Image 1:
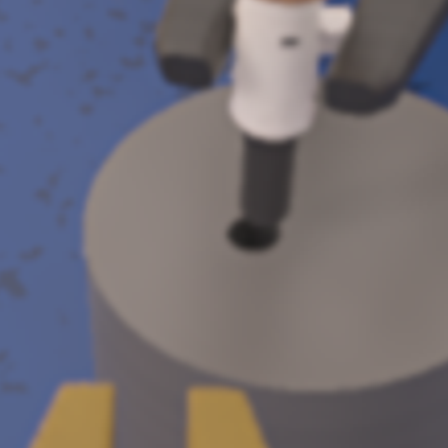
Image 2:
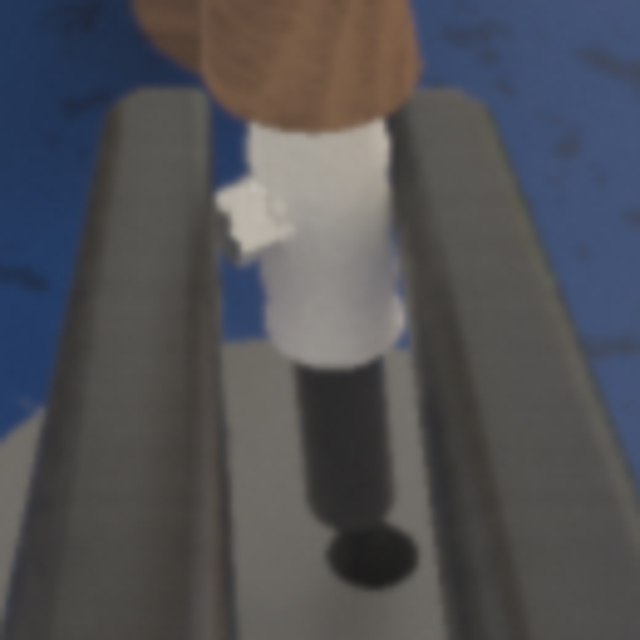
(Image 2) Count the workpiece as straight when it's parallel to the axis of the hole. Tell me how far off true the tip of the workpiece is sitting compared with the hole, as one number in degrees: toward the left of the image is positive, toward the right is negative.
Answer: -3°
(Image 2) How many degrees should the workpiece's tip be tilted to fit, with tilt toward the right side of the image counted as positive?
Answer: -3°
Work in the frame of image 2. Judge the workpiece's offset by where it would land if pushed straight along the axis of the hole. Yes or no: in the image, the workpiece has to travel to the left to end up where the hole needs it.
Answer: No
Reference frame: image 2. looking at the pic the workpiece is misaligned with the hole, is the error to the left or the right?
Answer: to the left
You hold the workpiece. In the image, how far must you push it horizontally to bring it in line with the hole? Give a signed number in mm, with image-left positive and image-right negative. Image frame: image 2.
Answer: -1.1 mm
